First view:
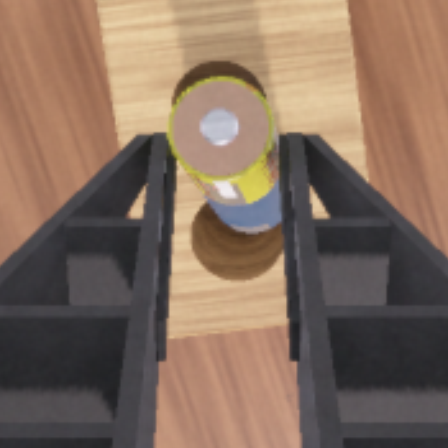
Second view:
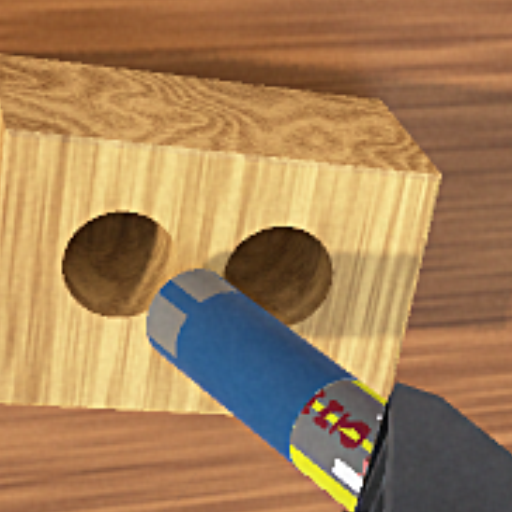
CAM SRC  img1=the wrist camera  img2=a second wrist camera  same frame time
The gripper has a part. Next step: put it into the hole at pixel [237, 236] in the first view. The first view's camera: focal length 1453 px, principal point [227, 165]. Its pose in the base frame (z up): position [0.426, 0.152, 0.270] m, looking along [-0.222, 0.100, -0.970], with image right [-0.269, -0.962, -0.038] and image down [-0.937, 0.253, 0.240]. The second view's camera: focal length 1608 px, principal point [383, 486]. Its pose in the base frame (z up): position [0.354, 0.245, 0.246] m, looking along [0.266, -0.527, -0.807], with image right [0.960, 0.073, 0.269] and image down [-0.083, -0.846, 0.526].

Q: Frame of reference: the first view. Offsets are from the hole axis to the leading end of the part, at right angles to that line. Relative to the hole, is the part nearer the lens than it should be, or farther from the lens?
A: Nearer

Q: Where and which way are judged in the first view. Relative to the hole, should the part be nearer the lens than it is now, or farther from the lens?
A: Farther

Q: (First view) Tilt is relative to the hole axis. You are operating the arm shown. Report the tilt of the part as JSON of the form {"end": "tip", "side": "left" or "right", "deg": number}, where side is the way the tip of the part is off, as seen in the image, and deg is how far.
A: {"end": "tip", "side": "right", "deg": 5}

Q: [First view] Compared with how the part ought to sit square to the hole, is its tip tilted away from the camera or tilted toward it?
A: Away from the camera

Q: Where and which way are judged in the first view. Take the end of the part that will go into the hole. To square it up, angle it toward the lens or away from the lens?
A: Toward the lens

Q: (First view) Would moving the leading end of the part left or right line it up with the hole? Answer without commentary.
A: left

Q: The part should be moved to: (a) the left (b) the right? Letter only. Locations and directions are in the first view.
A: a
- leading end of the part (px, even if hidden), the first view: [252, 192]
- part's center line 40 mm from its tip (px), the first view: [224, 135]
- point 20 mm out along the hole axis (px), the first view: [231, 285]
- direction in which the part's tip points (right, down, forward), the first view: [0.09, 0.16, 0.98]
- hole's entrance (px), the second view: [120, 265]
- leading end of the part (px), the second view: [186, 312]
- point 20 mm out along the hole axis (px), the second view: [149, 350]
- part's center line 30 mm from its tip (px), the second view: [357, 446]
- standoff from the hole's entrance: 4.1 mm
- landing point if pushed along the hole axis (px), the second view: [179, 295]
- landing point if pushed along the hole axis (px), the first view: [253, 184]
